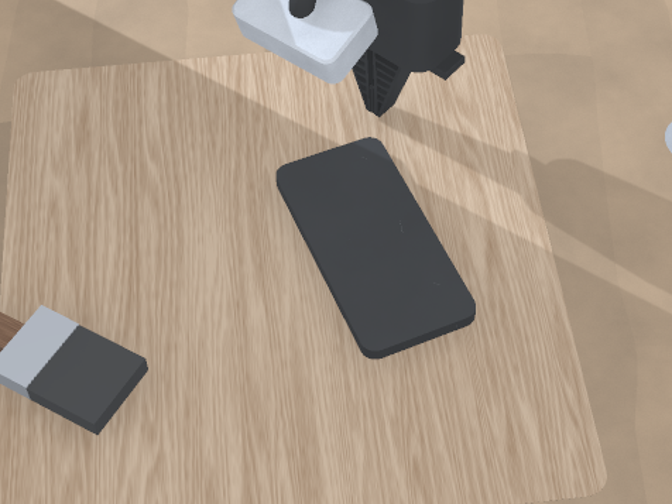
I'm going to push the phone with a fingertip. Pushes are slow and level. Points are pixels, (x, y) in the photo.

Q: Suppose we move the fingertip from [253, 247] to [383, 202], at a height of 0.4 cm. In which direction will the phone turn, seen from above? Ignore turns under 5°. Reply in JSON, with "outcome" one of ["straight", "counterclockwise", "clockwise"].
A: {"outcome": "clockwise"}
